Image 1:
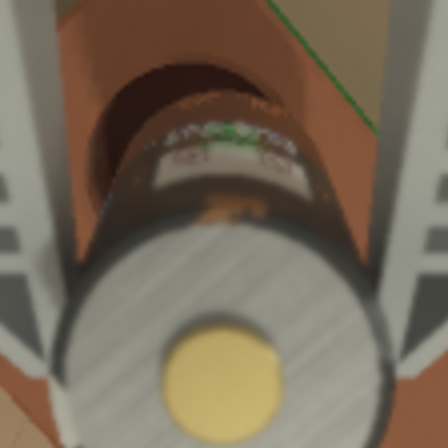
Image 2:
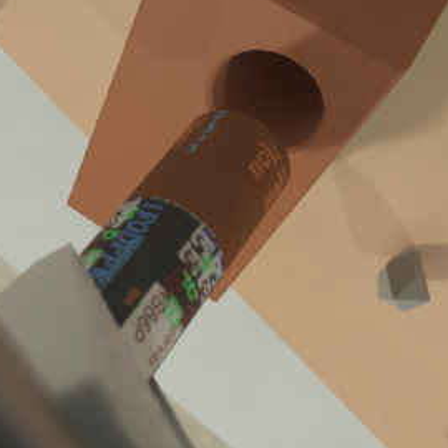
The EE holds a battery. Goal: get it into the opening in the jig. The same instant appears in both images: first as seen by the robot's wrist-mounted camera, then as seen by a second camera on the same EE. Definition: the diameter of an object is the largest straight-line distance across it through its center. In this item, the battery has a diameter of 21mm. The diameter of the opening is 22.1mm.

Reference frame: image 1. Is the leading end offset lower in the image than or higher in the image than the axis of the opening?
lower

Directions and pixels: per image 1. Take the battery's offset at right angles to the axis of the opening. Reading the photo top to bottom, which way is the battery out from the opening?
Toward the bottom

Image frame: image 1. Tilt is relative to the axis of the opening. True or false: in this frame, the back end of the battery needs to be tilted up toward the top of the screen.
True

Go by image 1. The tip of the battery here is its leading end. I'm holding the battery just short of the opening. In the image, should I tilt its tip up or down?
Down
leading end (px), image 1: (222, 200)
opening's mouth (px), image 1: (190, 171)
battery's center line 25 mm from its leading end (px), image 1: (222, 246)
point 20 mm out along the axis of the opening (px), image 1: (187, 194)
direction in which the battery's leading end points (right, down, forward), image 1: [0.00, -0.28, 0.96]
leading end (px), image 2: (236, 156)
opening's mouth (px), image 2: (263, 104)
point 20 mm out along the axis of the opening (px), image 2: (218, 165)
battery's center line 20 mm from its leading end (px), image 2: (184, 223)
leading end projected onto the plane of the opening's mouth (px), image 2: (263, 119)
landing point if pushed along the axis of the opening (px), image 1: (221, 185)
